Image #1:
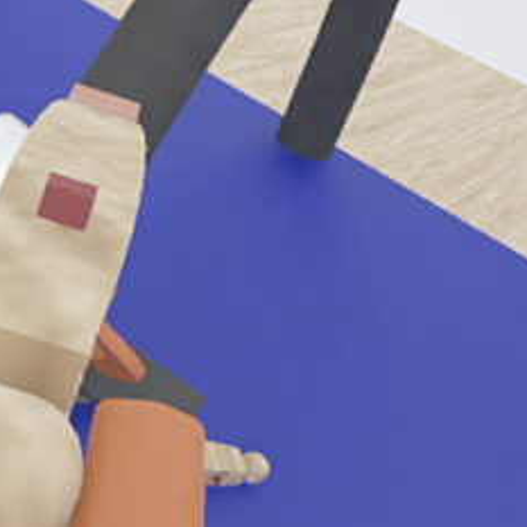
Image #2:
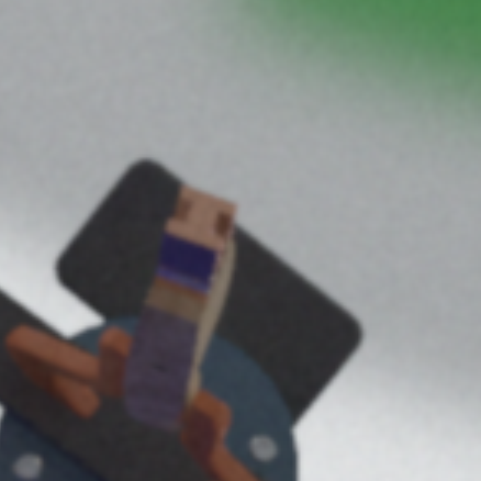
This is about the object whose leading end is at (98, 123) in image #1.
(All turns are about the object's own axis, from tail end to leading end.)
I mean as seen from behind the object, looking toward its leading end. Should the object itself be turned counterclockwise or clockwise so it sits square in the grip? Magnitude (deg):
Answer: counterclockwise, 16°
